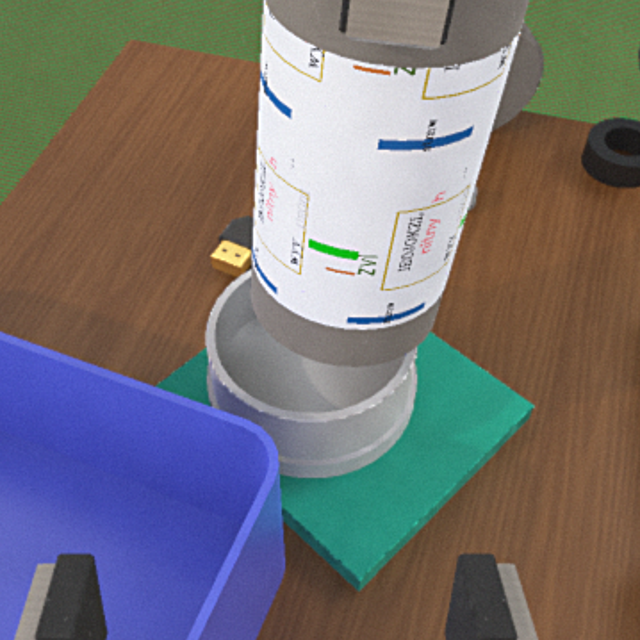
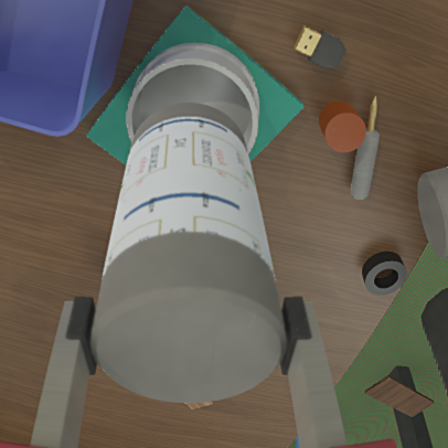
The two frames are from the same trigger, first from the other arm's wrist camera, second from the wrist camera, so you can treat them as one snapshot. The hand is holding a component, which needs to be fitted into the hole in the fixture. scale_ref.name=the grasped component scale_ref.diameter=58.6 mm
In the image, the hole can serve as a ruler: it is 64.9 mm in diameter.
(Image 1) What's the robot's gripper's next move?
Tilt the component's back end 5 degrees left and 5 degrees to the near side, pivoting on its leading end. Shift the component 10 mm left. Then slide it straight in.
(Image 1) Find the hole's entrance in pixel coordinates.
(311, 330)
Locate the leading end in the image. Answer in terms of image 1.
(343, 299)
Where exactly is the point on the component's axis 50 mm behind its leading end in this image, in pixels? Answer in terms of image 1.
(364, 170)
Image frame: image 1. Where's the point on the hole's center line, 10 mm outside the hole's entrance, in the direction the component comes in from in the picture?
(311, 311)
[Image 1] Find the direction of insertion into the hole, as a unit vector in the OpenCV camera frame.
[0.03, 0.60, 0.80]
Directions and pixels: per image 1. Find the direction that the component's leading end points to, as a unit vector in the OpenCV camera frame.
[-0.06, 0.66, 0.75]
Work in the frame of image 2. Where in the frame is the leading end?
(188, 154)
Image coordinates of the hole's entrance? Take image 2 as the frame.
(191, 123)
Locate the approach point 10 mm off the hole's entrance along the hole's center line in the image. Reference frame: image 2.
(190, 130)
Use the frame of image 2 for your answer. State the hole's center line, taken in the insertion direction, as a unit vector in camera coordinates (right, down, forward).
[0.09, -0.49, 0.87]
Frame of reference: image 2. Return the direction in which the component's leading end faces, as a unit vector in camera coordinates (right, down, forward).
[0.00, -0.55, 0.83]
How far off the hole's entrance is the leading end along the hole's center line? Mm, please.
17 mm
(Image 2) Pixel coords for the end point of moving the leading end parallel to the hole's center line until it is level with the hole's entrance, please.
(191, 141)
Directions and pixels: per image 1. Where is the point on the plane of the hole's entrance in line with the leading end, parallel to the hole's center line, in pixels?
(341, 333)
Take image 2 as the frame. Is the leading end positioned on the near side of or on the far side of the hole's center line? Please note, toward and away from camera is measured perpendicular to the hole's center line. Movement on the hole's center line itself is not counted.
far side
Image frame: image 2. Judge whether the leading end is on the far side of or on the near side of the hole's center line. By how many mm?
far side, 10 mm
